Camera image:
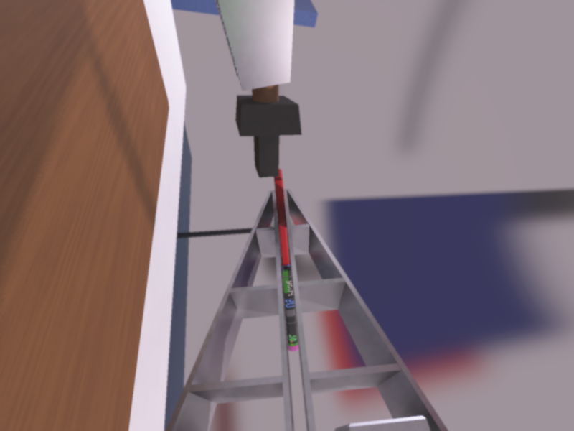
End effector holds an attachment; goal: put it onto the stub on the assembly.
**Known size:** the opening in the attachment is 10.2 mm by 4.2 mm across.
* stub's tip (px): (277, 173)

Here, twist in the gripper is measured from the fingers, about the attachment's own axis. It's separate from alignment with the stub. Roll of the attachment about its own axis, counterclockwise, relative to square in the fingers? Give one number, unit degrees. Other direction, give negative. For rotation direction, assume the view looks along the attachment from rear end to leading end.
-1
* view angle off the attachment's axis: 68°
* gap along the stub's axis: 2.2 mm

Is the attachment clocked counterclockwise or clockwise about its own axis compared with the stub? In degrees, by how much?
counterclockwise, 9°

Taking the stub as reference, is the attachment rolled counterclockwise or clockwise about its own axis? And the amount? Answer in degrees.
counterclockwise, 9°
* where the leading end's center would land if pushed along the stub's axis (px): (266, 175)
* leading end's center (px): (266, 170)
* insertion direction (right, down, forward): [0.05, 0.77, 0.63]
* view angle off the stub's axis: 61°

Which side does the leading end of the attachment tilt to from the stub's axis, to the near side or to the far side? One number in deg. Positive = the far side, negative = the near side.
-6

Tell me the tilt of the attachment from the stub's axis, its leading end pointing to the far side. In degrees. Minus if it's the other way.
-6

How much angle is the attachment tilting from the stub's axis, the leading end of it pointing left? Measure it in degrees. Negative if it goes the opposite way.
6

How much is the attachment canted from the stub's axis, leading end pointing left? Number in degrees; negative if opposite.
6
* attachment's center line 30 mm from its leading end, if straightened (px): (257, 96)
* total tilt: 8°
